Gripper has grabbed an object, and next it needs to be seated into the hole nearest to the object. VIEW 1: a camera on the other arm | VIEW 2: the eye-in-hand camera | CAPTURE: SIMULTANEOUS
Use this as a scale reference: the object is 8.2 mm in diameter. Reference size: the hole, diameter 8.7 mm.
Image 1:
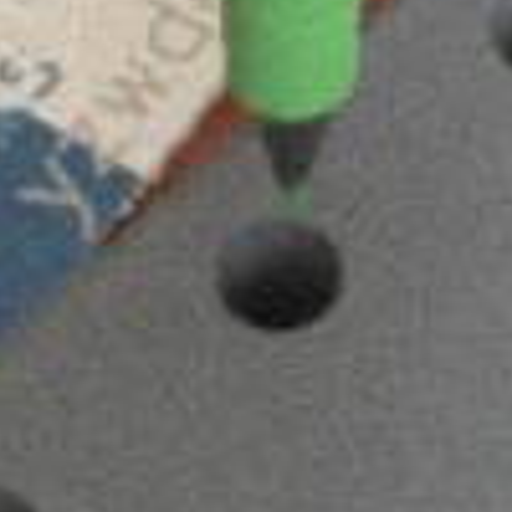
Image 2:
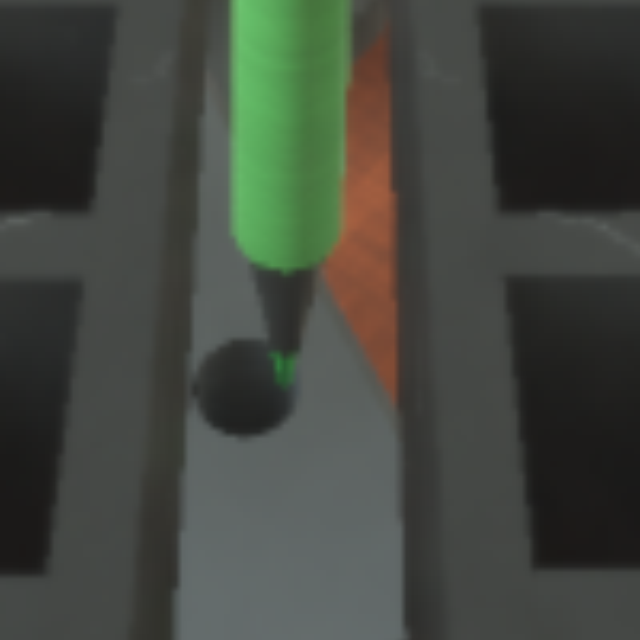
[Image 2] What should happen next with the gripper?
Move the object 0.3 cm left and 0.2 cm away from the camera. Then slide it straight in.
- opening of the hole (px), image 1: (278, 274)
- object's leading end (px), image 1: (292, 202)
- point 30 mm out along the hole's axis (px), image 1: (275, 33)
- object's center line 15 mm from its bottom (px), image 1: (290, 84)
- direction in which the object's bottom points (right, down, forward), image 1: [0.03, 0.50, 0.87]
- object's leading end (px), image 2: (284, 381)
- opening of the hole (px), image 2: (246, 386)
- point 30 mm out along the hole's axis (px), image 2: (247, 116)
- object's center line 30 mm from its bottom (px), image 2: (290, 103)
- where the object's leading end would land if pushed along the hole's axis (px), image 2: (284, 410)
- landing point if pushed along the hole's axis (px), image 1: (292, 227)
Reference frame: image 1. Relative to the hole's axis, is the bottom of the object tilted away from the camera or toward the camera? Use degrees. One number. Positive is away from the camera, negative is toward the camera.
0
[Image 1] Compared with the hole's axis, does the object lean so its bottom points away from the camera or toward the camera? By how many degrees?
0 deg
